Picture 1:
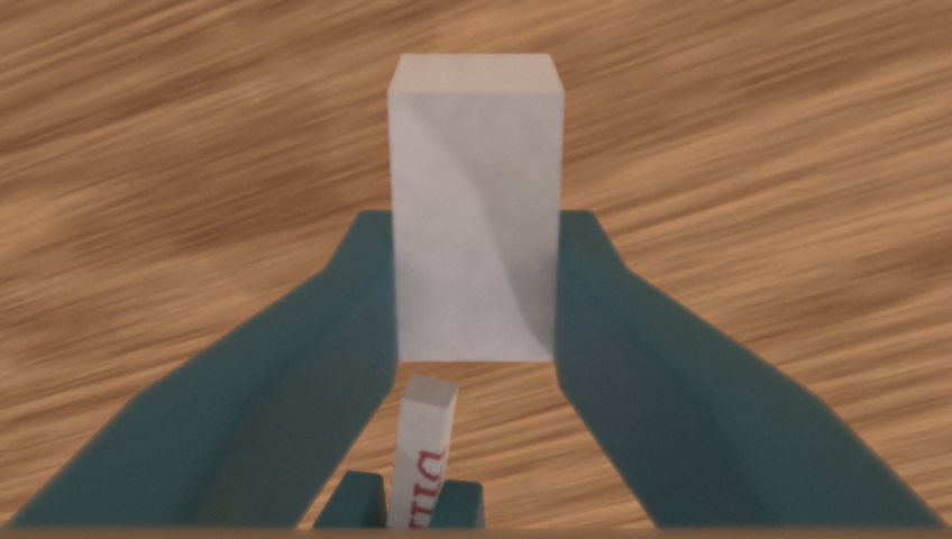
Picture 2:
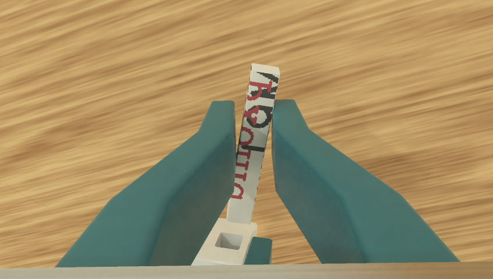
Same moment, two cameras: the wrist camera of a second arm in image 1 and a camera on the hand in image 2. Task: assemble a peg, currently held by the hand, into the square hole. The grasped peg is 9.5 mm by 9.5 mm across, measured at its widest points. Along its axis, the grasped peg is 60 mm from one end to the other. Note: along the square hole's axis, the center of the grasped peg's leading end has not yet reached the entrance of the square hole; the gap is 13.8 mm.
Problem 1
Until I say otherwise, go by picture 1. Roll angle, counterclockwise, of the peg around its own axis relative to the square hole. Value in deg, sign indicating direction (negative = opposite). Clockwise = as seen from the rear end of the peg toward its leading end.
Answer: 11

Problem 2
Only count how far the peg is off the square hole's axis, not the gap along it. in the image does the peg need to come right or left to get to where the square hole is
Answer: right

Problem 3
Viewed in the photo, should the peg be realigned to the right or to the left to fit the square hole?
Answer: Right

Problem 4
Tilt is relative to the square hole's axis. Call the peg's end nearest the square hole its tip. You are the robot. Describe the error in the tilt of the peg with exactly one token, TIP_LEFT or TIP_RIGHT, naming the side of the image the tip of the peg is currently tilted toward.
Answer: TIP_RIGHT

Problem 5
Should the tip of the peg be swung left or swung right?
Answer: It should be swung left.

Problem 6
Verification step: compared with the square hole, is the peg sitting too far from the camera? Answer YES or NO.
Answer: NO
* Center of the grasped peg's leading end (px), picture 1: [430, 391]
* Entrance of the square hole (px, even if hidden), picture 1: [449, 324]
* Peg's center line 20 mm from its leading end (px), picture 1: [419, 473]
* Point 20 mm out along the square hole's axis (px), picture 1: [451, 412]
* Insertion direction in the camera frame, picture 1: [0.00, -0.91, -0.42]
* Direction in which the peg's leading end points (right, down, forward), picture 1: [0.14, -0.90, -0.41]
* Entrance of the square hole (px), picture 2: [229, 240]
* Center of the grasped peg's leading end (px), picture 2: [238, 215]
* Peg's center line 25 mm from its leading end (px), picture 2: [248, 160]
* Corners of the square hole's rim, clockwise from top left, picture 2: [220, 232], [244, 235], [238, 250], [214, 246]
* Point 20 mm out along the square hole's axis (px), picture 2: [230, 198]
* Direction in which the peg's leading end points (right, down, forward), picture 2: [-0.16, 0.89, 0.42]
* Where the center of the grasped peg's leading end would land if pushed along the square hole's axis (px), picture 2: [238, 244]
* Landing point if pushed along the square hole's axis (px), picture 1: [428, 329]

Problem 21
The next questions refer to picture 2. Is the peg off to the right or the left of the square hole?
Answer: It's off to the right.

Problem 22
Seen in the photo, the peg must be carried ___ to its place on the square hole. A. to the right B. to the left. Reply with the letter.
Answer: B
